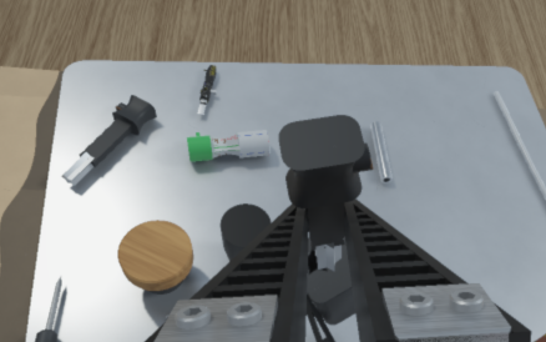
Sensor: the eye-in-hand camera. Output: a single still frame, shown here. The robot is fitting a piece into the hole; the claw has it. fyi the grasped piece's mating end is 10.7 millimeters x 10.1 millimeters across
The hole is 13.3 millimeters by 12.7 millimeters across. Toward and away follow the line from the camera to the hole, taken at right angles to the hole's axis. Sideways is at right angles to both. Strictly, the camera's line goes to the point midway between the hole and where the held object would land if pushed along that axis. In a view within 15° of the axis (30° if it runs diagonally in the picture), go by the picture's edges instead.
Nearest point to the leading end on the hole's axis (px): (306, 242)
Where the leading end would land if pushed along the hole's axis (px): (334, 277)
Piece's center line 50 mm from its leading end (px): (324, 199)
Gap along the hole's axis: 24.5 mm
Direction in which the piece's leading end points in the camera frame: [0.00, 0.44, 0.90]
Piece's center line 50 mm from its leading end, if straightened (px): (308, 211)
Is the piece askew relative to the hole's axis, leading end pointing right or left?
Left
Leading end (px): (327, 260)
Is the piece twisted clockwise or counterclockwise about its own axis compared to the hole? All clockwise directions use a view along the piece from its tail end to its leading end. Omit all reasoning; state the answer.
Clockwise
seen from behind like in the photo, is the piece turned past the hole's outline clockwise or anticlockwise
clockwise
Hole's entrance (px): (315, 260)
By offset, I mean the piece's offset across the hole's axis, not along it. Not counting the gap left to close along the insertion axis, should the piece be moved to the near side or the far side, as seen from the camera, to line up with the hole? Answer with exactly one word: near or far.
far
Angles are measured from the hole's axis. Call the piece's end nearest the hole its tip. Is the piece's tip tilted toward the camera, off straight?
Yes.
